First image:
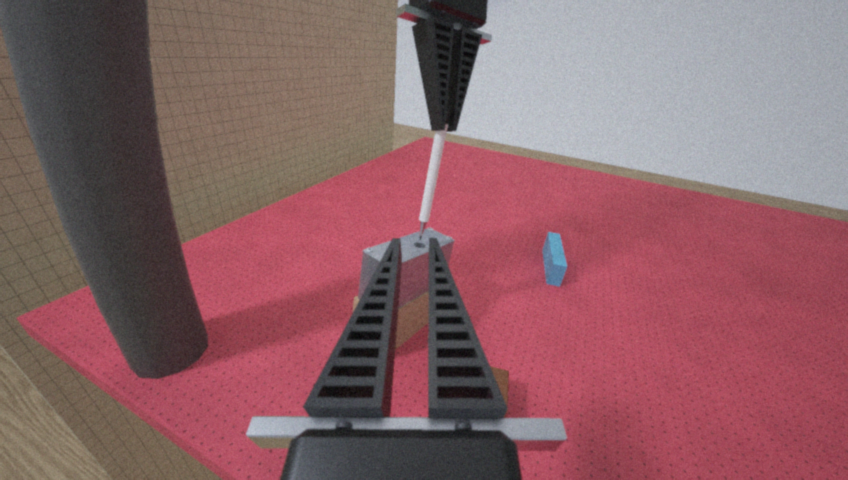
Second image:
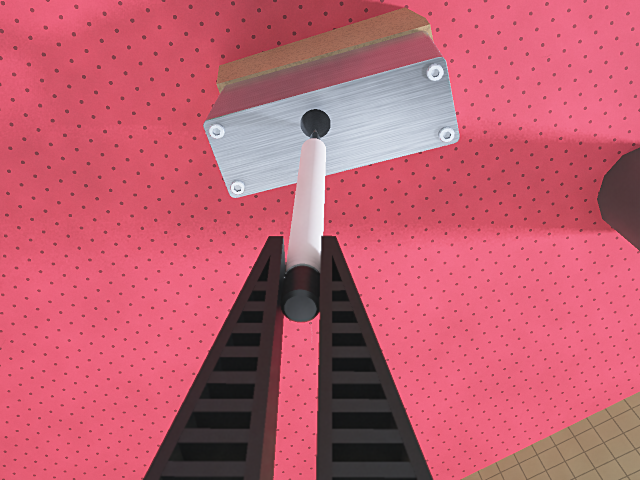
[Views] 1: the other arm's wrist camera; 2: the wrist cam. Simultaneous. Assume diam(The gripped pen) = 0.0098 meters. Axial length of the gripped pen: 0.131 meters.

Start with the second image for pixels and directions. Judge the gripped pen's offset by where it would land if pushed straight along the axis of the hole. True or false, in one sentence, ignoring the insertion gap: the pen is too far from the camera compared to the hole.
True, it is too far from the camera.

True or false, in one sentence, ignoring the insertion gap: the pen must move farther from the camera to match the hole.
False, it must not move farther from the camera.
